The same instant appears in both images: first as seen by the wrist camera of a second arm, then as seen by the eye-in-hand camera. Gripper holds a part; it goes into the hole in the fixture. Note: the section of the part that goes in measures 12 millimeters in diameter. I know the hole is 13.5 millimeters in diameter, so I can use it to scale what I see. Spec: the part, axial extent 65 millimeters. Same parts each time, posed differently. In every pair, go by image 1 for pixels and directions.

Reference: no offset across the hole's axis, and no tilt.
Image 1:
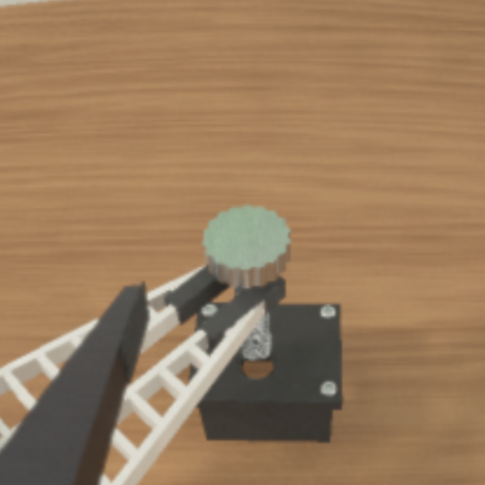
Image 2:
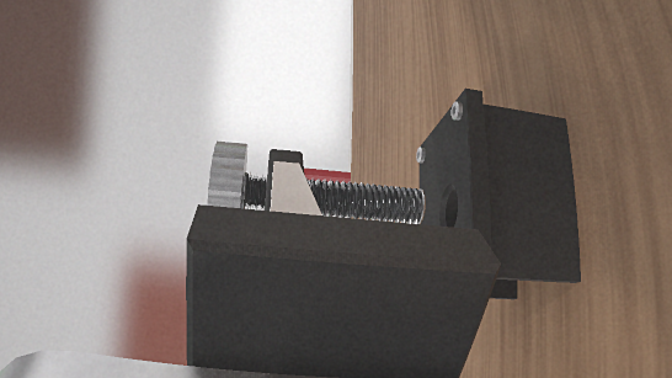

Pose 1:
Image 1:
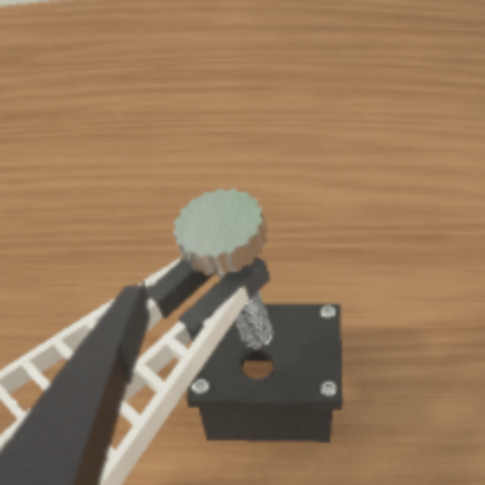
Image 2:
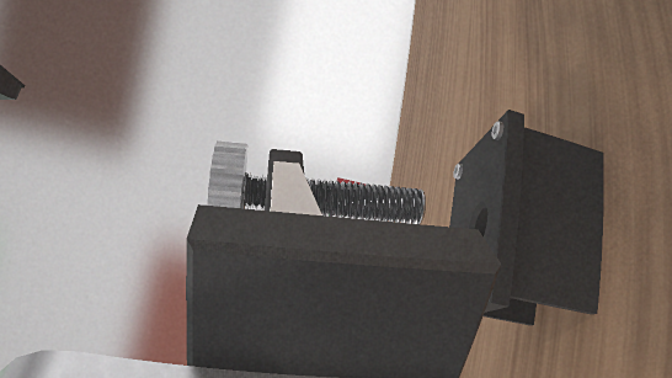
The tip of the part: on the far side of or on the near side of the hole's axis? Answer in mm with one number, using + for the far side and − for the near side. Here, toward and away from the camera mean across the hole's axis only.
-1.4
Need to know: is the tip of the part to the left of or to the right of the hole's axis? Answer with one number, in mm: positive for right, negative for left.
1.1

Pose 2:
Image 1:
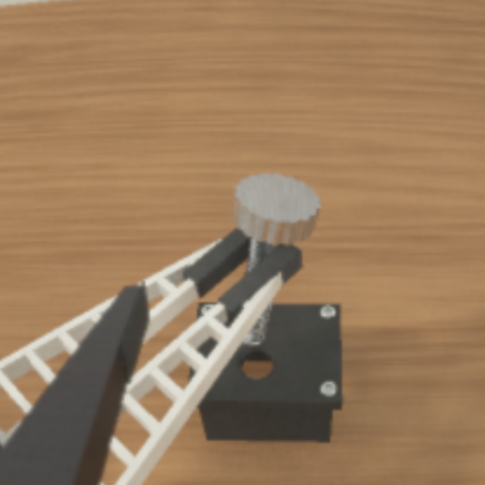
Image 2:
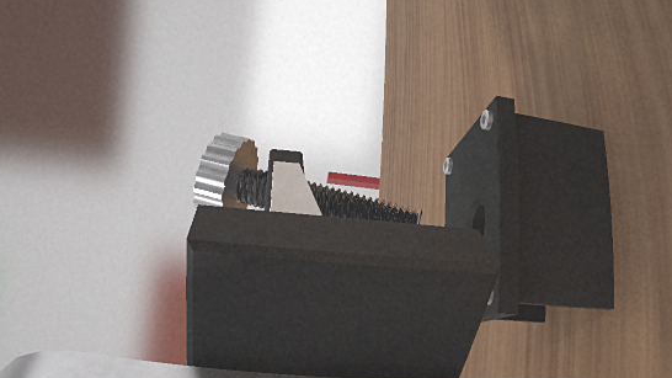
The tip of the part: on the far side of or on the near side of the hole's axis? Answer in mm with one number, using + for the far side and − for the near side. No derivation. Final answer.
1.5
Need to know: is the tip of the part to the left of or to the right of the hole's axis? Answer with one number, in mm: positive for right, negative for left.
-2.2

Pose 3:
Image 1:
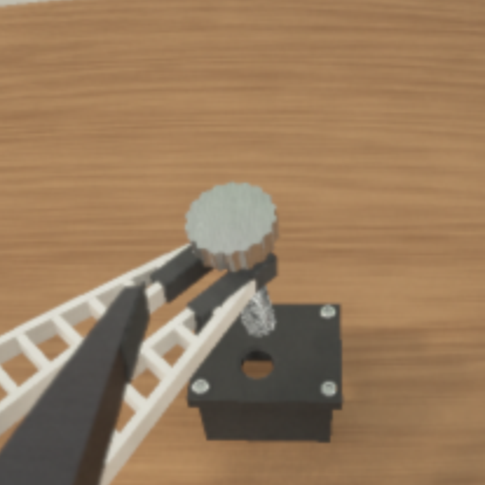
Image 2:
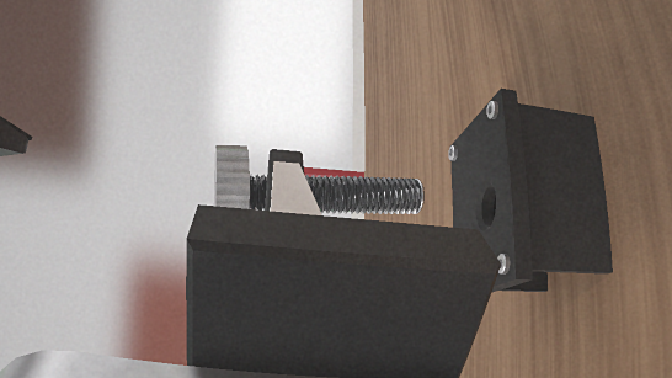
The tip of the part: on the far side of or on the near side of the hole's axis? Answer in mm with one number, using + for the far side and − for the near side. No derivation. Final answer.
2.0
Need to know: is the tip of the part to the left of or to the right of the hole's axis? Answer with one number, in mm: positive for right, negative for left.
2.3

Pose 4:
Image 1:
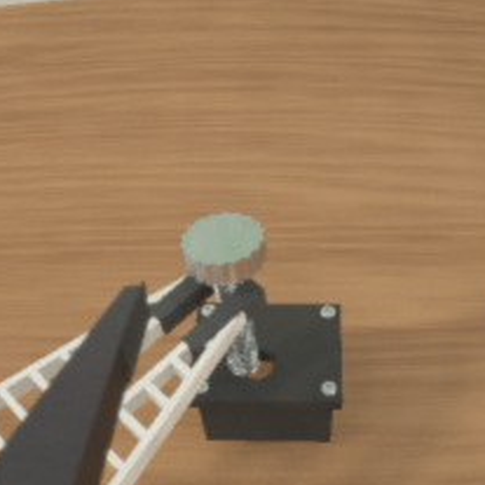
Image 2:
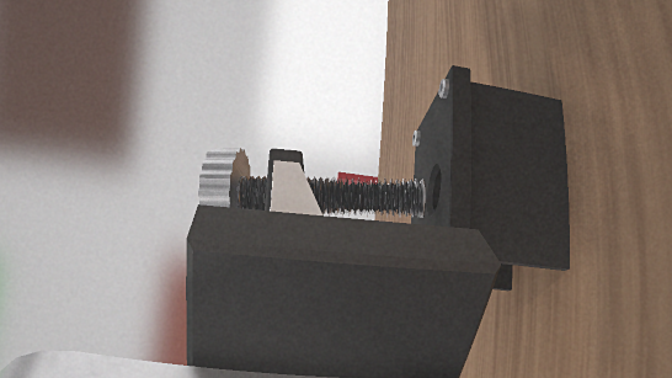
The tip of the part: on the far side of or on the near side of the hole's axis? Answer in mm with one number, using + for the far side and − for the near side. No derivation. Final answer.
-3.7
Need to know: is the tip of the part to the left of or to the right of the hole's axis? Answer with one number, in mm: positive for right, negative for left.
-5.3
